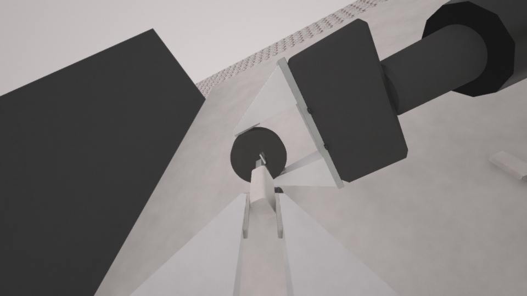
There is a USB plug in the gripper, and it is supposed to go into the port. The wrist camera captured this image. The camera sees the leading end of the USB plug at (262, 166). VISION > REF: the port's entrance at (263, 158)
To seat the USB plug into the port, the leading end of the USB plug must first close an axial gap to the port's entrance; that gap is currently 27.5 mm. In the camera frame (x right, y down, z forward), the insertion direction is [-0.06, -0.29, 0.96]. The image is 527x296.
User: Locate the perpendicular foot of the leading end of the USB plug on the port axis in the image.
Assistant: (266, 172)
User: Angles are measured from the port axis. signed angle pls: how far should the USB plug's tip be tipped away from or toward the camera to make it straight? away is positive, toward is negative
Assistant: +7°
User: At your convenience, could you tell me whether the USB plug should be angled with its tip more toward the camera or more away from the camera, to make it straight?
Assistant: Away
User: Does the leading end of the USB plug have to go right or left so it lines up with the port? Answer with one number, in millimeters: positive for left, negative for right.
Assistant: -2
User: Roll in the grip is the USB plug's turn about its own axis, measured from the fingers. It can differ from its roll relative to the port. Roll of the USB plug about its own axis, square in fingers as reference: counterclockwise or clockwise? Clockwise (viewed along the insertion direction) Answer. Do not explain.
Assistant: Counterclockwise
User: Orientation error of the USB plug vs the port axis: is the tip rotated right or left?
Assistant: Right
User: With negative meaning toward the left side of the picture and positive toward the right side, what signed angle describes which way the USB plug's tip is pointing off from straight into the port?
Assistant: +4°
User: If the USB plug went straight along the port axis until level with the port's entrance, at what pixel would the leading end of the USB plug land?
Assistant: (260, 153)
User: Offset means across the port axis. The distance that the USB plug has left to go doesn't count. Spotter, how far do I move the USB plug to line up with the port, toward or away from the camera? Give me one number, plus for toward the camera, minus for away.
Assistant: -5 mm
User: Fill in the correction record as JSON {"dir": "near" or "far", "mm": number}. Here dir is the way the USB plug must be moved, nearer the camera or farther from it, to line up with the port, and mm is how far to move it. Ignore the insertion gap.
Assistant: {"dir": "far", "mm": 5}
